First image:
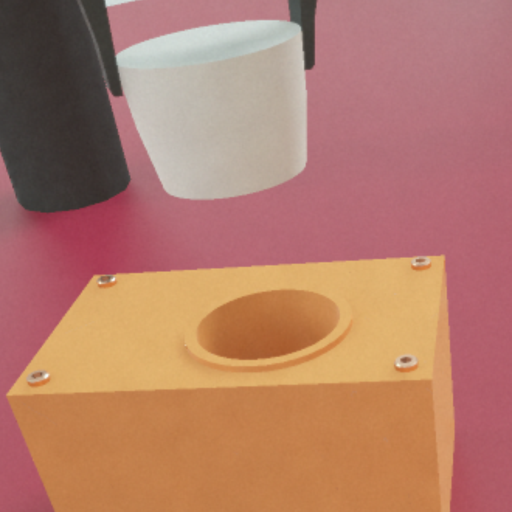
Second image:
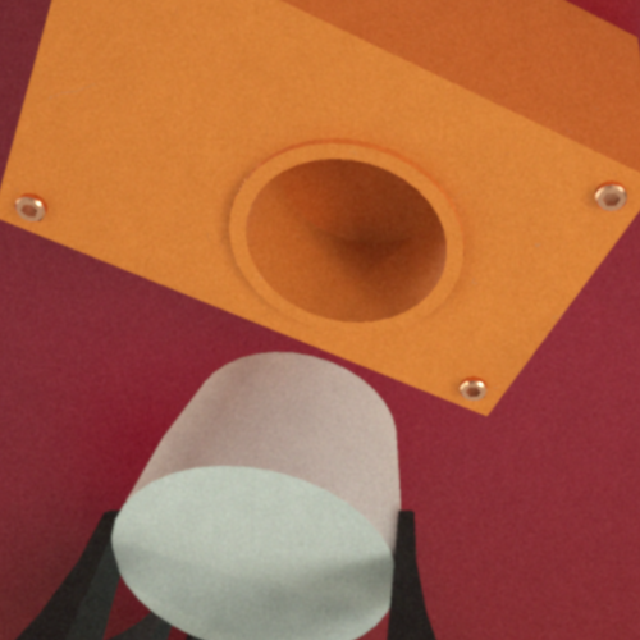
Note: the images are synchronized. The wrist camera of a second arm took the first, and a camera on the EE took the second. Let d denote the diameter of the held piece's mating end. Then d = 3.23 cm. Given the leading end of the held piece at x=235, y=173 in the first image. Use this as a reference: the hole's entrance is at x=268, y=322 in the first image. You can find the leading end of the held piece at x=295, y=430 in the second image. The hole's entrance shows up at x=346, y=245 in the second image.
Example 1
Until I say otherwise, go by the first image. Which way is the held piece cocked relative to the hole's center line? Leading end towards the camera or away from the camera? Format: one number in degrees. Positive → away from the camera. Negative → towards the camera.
-2

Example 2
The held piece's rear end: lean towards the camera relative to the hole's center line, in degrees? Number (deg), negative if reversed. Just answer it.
-2

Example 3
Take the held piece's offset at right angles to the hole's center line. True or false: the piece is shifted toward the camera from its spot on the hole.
True

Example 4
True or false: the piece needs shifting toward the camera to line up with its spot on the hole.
False

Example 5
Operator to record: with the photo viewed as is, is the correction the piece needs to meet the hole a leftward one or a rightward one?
Rightward

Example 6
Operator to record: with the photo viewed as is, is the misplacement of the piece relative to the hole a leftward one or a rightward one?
Leftward

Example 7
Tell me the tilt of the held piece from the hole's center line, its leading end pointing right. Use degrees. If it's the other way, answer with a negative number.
1
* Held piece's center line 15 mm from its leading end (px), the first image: x=217, y=90
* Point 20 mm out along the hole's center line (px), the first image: x=251, y=236
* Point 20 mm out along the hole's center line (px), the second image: x=324, y=325
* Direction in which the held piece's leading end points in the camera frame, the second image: [0.07, -0.56, 0.83]
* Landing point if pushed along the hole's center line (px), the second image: x=337, y=273
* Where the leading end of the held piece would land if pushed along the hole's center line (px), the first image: x=267, y=335
